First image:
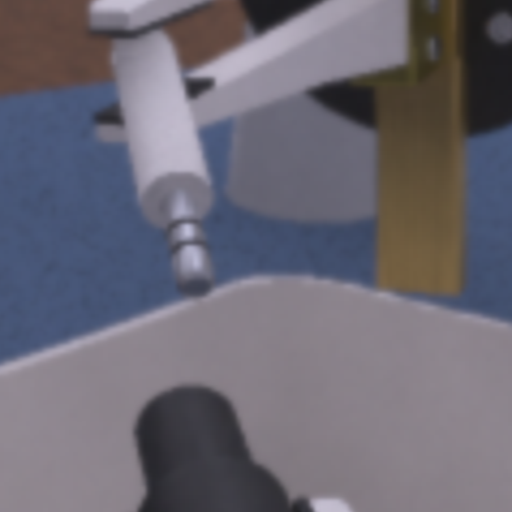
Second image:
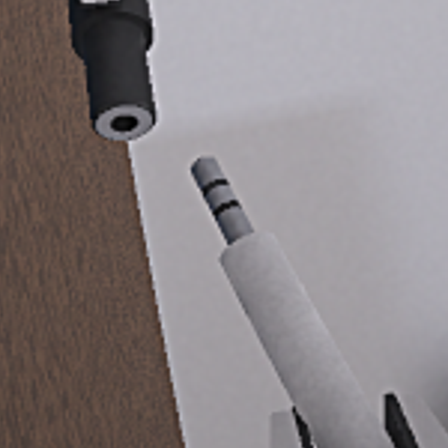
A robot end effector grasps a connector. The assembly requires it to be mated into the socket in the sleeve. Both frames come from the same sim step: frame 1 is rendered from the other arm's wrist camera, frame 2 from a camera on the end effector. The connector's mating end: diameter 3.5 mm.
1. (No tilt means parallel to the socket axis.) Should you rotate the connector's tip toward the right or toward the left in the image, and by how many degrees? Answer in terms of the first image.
Toward the right, 4°
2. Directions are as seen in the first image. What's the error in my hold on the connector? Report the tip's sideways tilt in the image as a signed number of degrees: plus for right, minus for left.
-4°
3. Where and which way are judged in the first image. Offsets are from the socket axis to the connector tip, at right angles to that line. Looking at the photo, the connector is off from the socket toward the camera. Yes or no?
Yes
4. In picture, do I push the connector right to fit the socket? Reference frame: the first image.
No
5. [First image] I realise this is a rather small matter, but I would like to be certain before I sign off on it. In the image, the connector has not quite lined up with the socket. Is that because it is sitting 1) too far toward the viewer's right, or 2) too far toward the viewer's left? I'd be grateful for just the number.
1
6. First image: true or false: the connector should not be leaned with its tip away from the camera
true
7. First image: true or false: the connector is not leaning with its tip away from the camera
false
